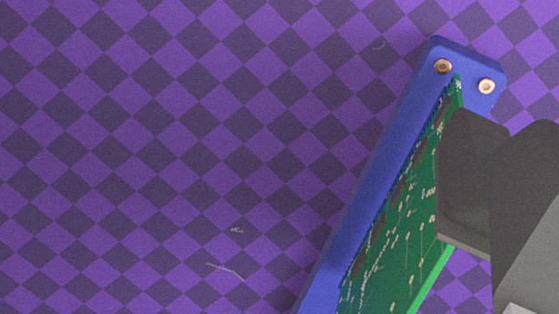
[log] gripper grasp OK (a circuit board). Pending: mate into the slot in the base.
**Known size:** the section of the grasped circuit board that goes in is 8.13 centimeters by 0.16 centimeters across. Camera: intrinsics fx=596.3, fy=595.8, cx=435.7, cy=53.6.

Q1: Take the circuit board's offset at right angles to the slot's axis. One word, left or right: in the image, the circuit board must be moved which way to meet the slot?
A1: left
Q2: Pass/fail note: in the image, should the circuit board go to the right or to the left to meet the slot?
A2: To the left
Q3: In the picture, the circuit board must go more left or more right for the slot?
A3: More left
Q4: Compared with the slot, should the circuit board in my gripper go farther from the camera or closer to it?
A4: It should go farther from the camera.
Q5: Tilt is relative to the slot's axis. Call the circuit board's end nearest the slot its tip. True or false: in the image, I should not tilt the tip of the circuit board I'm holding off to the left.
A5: False
